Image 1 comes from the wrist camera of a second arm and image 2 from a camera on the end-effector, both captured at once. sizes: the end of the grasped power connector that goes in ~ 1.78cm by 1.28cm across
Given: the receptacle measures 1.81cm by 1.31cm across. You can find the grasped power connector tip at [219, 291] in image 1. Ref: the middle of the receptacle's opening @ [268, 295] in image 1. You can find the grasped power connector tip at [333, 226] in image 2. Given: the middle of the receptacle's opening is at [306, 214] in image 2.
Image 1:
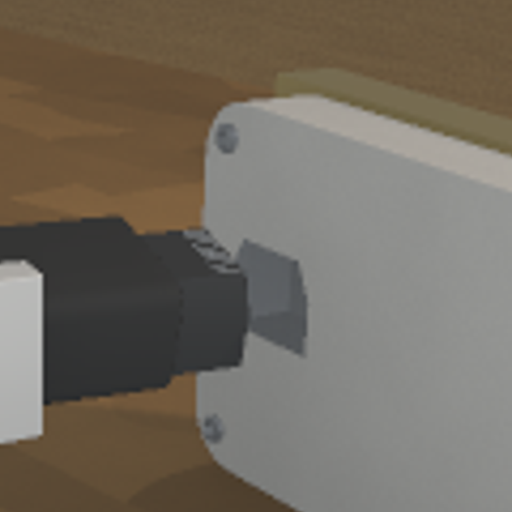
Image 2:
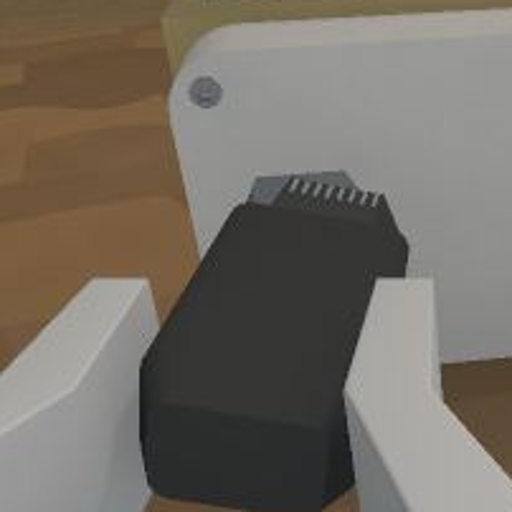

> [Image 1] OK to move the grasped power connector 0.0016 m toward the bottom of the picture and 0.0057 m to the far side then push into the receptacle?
Not yet. Swing the grasped power connector's rear end 3° toward the bottom of the picture and 9° to the near side, pivoting on its tip. Turn it 13° counterclockwise, as seen from its rear end. Then make that move, and push it straight in.
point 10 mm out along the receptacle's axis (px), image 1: [209, 305]
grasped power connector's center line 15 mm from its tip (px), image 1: [117, 303]
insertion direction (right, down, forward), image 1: [0.80, -0.20, 0.56]
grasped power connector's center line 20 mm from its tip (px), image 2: [302, 304]
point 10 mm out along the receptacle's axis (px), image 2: [302, 245]
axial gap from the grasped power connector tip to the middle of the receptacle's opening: 0.0119 m
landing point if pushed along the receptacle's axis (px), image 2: [336, 189]
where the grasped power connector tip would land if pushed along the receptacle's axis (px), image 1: [290, 279]
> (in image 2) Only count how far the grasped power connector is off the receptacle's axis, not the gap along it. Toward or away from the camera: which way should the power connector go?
Away from the camera
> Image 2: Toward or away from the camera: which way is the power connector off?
Toward the camera
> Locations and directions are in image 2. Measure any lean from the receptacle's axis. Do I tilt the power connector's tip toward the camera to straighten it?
No.
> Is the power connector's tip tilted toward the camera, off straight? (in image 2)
Yes.
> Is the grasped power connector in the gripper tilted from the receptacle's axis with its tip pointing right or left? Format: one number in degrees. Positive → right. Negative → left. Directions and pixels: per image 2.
9
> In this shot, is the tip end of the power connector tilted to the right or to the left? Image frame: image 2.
It's tilted to the right.
